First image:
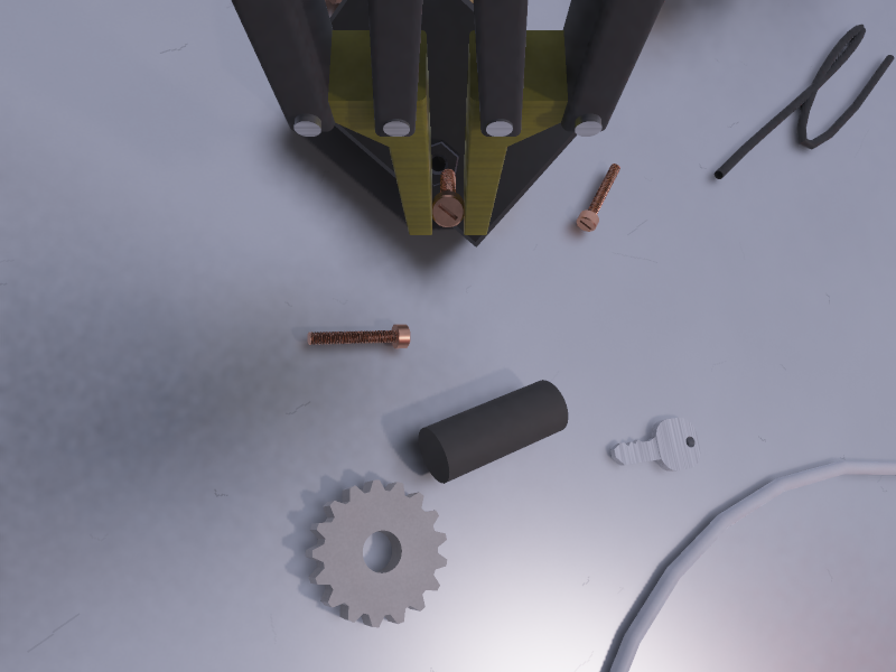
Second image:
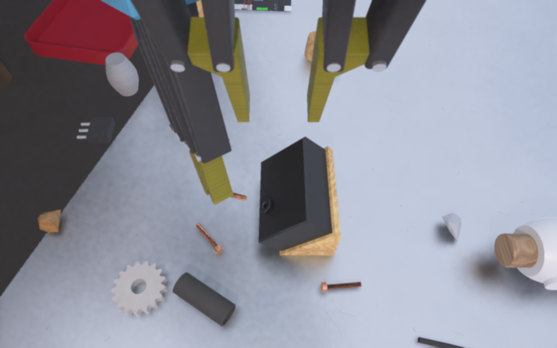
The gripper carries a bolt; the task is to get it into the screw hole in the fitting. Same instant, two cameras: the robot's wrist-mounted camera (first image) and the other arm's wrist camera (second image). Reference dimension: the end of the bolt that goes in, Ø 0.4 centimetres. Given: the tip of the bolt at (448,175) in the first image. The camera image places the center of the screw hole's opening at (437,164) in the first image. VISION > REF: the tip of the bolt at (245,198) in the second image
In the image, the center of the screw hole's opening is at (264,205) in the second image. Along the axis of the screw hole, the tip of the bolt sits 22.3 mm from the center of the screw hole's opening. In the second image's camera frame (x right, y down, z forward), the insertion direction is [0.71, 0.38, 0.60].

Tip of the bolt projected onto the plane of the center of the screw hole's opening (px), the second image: (267,208)
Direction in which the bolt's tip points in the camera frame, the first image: [0.00, -0.46, 0.89]
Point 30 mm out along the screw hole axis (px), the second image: (234,191)
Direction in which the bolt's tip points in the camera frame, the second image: [0.71, 0.24, 0.66]

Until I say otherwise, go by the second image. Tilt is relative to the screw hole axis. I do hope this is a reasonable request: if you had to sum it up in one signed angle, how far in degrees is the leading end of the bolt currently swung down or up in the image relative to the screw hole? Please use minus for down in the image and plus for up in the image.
+7.6°

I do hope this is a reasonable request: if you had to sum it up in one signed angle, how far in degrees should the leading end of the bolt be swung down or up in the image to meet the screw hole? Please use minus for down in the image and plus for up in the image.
-7.6°
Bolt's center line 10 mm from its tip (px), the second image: (234,195)
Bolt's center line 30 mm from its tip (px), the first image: (448,210)
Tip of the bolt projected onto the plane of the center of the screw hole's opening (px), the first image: (455,164)

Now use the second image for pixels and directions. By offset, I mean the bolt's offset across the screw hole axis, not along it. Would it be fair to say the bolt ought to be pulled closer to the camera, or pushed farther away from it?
pushed

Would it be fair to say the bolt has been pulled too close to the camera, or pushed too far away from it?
pulled
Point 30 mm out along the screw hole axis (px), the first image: (423,180)

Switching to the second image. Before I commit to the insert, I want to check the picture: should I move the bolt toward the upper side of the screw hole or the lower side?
Move it toward the upper side in the picture.

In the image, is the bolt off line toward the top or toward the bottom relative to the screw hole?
Toward the bottom

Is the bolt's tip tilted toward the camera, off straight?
No.

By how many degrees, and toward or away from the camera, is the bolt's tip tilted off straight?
4.2 degrees, away from the camera.

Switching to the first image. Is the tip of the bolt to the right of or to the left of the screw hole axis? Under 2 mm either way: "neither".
Right

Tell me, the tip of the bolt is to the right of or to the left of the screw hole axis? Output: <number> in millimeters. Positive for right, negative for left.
5
